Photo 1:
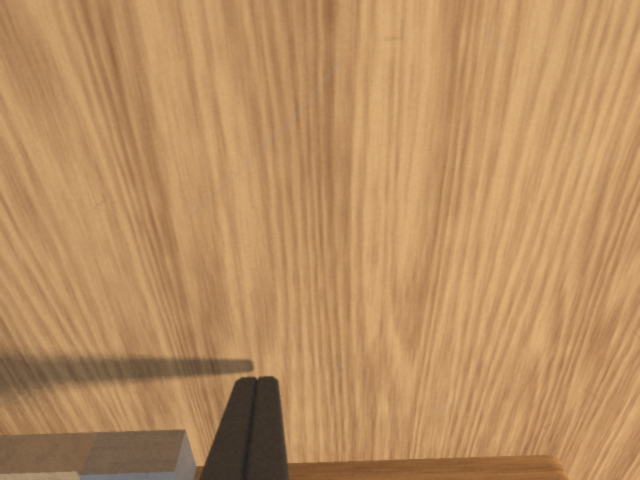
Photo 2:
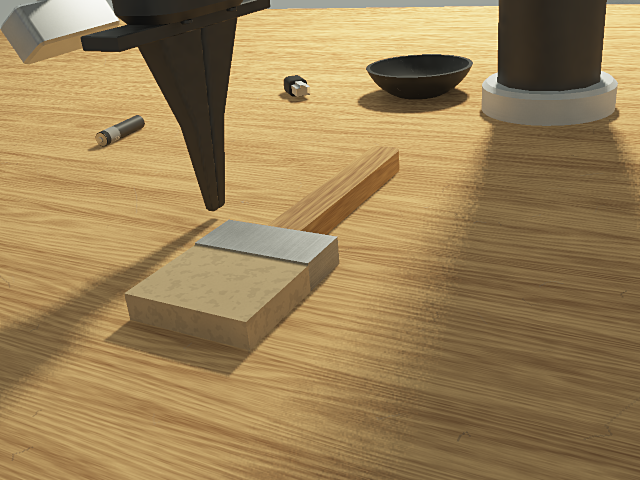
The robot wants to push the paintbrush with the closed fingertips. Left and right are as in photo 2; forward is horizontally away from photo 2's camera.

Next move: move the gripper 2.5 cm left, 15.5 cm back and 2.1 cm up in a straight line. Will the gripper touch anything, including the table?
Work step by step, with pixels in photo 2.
Path of the gripper's tip: (216, 207) to (56, 350)
Height above the table: 0.5 cm to 2.6 cm
Nothing is in the way.
Answer: No.
